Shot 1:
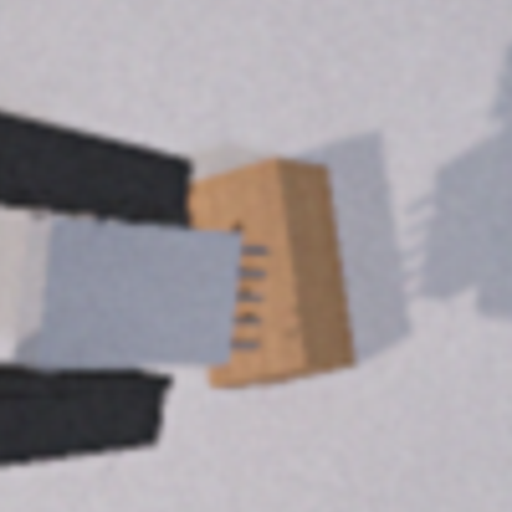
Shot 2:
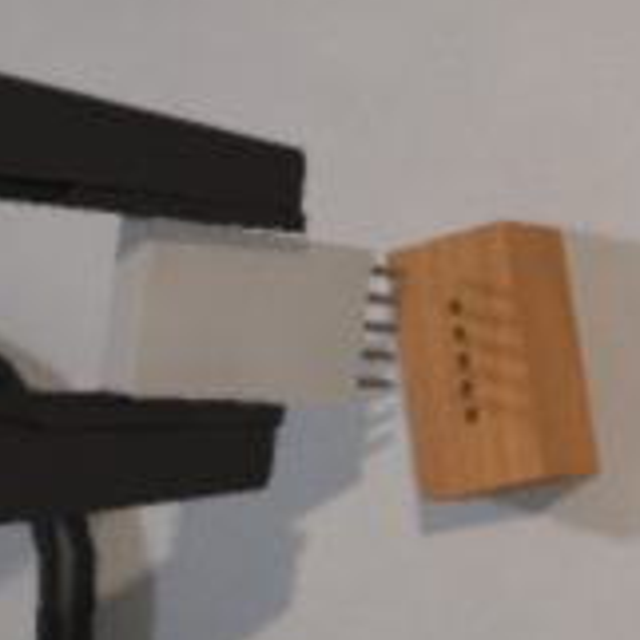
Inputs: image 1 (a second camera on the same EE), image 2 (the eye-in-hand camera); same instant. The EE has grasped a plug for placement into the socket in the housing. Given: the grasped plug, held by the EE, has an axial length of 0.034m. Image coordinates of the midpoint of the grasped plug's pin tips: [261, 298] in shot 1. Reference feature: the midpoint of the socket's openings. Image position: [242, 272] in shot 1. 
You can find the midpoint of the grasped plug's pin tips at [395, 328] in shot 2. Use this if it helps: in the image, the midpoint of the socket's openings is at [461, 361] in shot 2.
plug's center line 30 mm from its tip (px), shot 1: [63, 292]
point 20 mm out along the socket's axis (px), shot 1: [119, 262]
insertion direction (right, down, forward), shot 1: [0.51, 0.09, 0.86]
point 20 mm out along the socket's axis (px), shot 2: [322, 357]
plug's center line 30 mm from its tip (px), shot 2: [160, 307]
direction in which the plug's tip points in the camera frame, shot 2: [0.50, 0.11, 0.86]
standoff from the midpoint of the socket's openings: 3.2 mm
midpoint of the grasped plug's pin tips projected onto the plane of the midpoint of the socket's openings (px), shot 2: [415, 330]
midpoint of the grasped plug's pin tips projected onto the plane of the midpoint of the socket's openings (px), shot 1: [279, 299]
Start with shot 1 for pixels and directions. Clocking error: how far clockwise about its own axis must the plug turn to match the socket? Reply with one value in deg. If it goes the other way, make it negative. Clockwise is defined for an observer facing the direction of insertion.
-18
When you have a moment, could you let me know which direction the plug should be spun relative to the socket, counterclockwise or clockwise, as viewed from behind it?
Counterclockwise
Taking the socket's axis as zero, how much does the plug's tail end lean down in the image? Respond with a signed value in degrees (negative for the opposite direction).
+1
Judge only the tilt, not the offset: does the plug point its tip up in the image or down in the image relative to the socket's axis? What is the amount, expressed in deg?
up, 1°
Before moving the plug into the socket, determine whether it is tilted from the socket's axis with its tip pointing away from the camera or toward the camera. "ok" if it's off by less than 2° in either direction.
ok
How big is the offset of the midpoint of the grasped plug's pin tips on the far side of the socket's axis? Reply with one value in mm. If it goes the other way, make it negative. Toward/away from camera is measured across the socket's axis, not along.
-5.4
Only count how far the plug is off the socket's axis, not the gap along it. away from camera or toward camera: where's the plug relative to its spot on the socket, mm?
toward camera, 5.4 mm
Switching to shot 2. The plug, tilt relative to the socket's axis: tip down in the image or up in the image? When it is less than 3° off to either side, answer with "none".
none
